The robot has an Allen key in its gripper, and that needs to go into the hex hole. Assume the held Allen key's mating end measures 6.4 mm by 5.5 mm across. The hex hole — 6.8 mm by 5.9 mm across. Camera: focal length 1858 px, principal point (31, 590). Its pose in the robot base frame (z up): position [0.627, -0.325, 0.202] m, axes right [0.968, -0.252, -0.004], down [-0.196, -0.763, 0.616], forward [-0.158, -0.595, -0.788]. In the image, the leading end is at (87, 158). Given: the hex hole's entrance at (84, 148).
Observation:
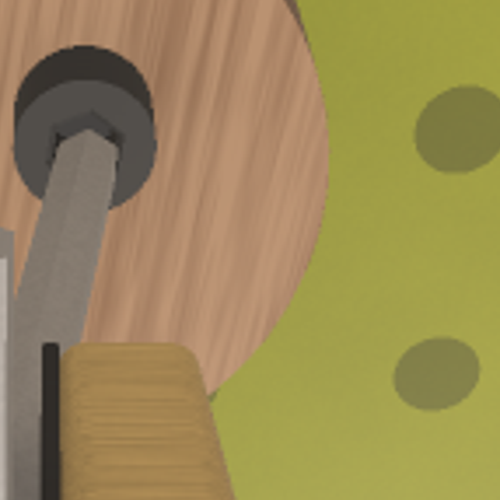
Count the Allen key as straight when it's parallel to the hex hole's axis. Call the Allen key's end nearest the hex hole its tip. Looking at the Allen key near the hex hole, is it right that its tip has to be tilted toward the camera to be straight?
Yes

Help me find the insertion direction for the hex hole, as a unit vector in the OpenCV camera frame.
[0.00, -0.62, 0.79]

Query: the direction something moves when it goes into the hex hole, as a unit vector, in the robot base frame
[0.00, 0.00, -1.00]

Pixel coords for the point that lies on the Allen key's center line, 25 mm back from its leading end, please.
(60, 271)

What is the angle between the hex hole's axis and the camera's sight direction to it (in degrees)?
25°

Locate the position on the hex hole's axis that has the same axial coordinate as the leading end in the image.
(85, 165)

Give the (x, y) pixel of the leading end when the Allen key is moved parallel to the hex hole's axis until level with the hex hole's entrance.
(87, 142)

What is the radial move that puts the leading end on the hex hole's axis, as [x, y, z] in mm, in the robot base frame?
[-0.4, -0.6, 0.0]

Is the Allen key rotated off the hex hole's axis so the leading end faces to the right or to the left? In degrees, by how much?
Right, 6°

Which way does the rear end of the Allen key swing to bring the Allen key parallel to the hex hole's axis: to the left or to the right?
Right

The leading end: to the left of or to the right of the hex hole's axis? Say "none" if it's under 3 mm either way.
none

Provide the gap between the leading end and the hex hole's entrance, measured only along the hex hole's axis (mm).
3.8 mm

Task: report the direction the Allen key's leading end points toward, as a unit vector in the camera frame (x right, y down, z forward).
[0.12, -0.57, 0.81]

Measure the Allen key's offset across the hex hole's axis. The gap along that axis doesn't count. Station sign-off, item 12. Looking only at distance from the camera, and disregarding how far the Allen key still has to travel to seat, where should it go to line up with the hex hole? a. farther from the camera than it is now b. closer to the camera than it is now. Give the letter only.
a

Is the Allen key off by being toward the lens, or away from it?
Toward the lens, 0.7 mm.

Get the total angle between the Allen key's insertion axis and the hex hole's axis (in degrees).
7°
